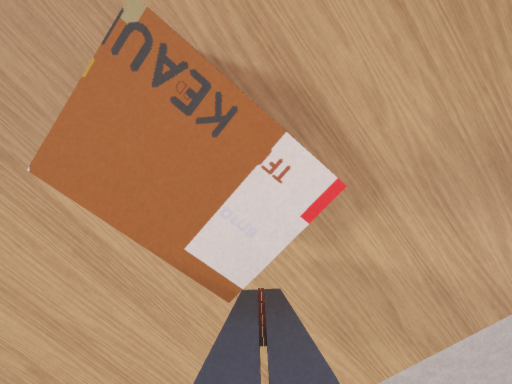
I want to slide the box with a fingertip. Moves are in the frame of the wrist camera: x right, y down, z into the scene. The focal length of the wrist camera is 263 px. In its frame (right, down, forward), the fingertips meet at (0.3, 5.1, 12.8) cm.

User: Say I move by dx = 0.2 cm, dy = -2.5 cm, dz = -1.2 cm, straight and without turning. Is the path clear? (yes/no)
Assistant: no

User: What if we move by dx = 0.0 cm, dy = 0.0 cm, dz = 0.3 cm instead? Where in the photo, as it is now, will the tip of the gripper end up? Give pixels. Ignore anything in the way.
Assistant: (261, 293)

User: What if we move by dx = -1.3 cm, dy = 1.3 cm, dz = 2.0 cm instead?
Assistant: (237, 304)

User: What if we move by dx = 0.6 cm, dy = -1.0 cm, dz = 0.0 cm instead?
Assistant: (273, 275)

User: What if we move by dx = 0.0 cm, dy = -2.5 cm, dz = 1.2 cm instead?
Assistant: (260, 239)

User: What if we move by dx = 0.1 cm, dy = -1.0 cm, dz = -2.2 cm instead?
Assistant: (263, 291)

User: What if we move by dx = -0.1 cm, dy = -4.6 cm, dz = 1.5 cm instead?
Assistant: (259, 199)
